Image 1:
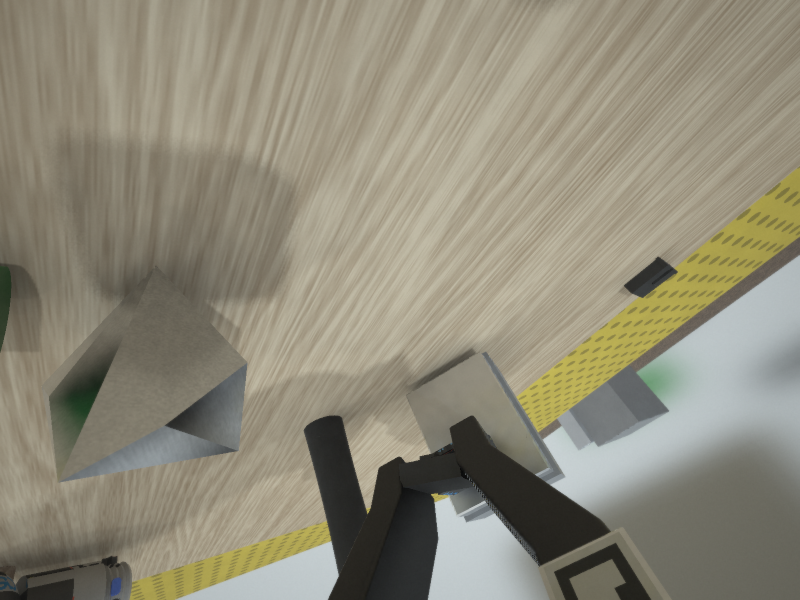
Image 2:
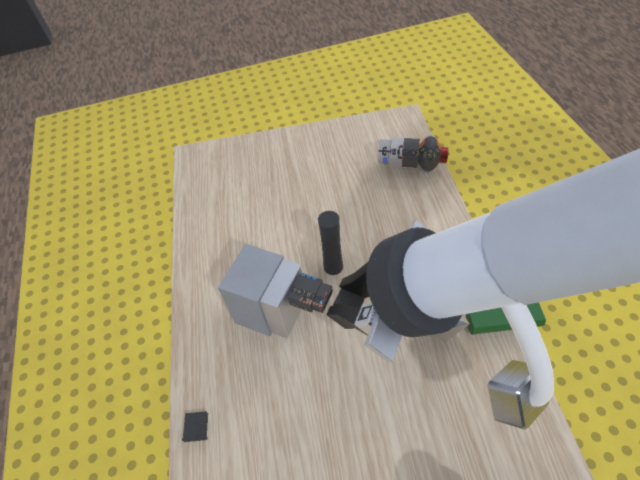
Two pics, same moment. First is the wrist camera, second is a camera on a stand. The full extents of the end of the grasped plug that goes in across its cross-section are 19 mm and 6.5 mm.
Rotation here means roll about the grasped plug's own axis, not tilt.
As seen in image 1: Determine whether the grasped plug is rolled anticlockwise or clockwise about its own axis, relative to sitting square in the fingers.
clockwise
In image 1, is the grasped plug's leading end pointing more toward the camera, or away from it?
away
